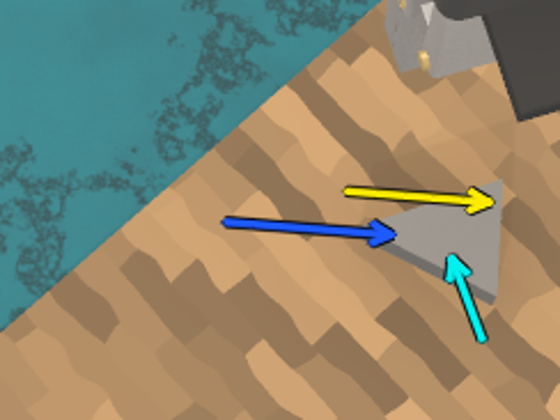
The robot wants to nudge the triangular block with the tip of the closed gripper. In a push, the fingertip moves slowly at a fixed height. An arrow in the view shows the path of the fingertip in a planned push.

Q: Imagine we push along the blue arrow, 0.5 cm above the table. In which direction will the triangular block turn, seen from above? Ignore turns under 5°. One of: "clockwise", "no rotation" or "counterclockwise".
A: no rotation
